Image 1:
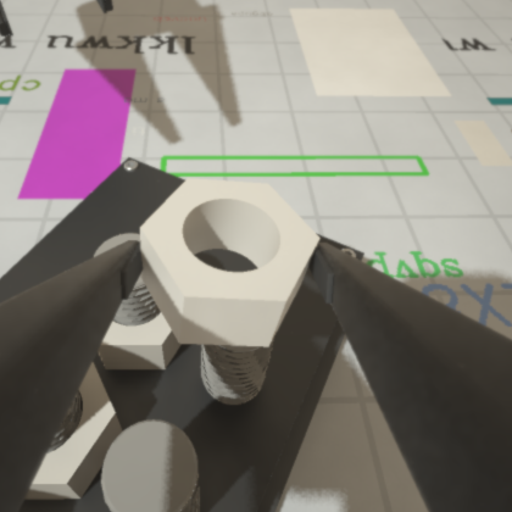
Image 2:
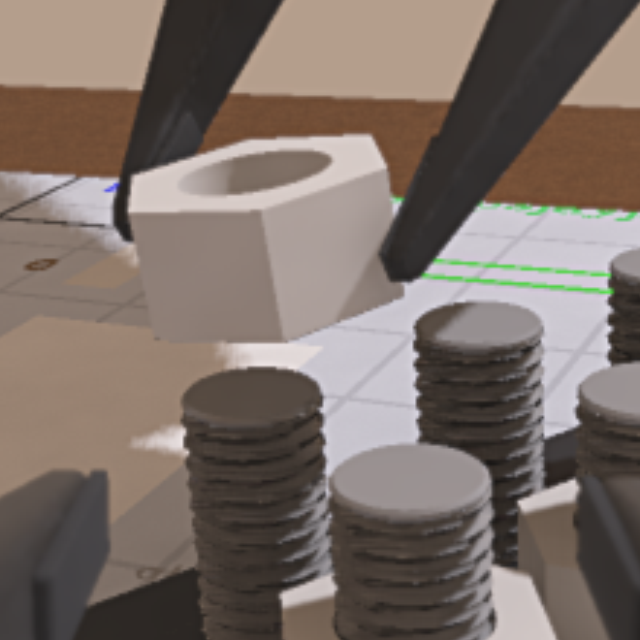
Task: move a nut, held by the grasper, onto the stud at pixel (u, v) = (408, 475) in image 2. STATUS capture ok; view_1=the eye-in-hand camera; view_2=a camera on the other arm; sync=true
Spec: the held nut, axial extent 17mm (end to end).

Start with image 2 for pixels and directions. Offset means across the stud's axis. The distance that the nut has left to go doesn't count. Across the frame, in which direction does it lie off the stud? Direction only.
left

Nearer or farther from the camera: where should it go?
nearer

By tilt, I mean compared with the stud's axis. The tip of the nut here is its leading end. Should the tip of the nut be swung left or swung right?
It should be swung left.
